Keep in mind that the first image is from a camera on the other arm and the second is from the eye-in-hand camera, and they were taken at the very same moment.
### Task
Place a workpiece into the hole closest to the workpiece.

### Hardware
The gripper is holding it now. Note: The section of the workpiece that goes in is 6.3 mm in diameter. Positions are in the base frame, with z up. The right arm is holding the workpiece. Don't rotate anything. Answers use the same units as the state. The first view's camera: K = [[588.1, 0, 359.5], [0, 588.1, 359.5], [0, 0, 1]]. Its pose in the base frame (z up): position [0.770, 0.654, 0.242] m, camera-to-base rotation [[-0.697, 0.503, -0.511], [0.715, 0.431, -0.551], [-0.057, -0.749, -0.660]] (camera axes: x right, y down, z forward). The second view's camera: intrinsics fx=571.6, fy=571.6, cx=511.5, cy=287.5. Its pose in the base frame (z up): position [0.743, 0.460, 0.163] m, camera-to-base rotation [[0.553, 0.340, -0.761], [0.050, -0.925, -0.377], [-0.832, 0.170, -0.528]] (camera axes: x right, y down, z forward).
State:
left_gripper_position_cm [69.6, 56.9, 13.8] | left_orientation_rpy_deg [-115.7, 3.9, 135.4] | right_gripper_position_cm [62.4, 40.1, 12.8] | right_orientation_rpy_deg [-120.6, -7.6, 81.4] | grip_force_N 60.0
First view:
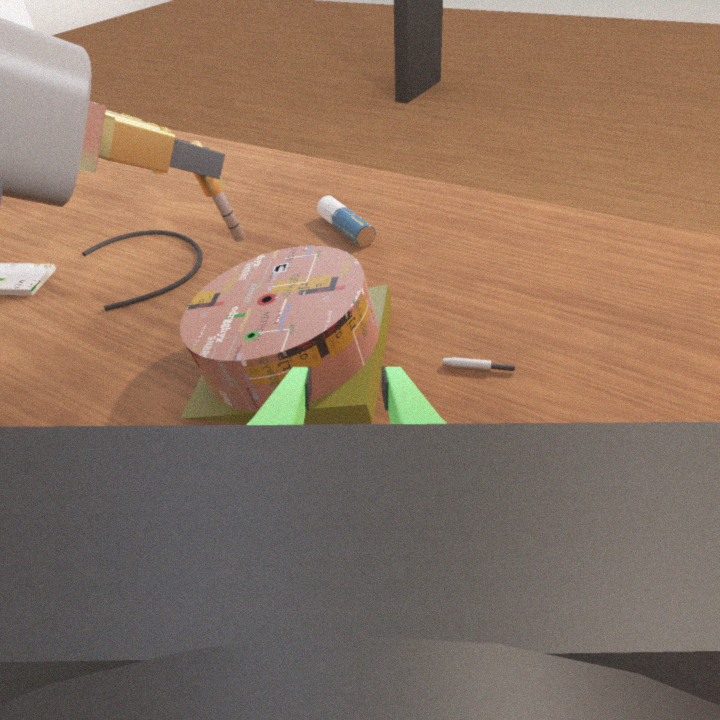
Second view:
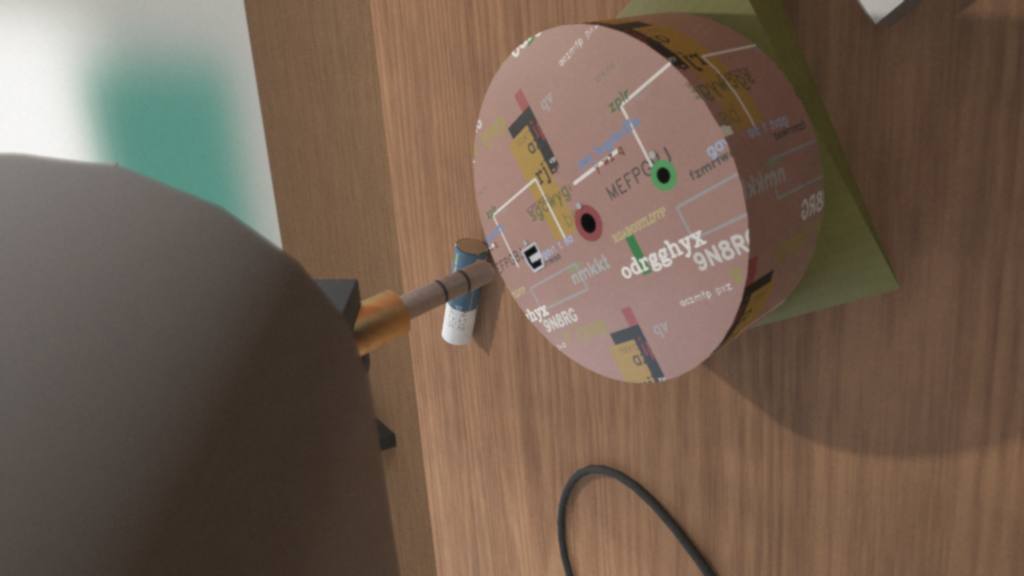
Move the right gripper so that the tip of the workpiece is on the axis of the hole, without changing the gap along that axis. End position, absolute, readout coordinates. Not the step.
[62.4, 40.3, 12.8]
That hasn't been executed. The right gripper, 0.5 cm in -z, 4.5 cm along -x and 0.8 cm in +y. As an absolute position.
[57.9, 40.9, 12.3]
